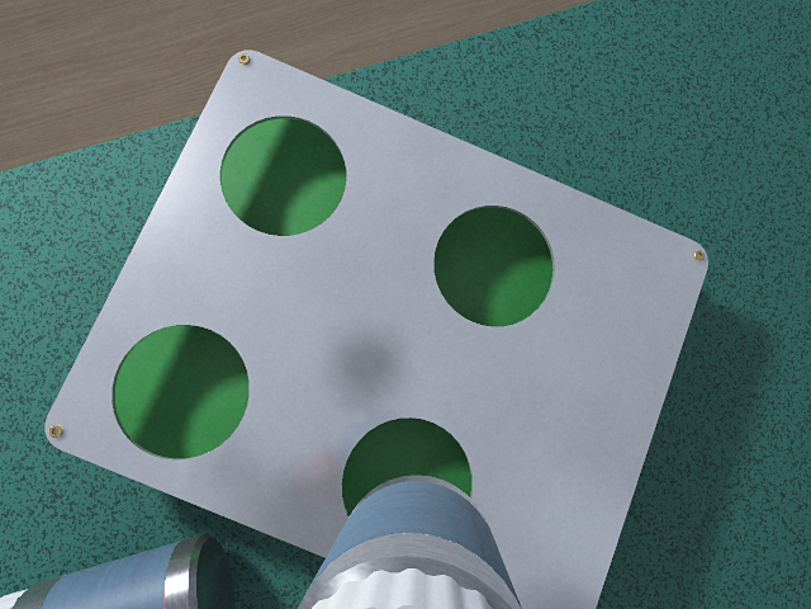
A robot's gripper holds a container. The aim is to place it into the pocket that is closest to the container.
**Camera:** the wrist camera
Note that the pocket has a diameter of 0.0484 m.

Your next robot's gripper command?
Tilt the container's rear end 6.4 degrees to the right and 3.4 degrees away from the viewer, pivoting on its leading end. Shift the container 3 mm to the right and 8 mm toward the viewer. Then guide it straight in.
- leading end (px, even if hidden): (417, 553)
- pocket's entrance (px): (407, 484)
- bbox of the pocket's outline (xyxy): [341, 417, 472, 554]
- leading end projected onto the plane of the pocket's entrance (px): (405, 508)
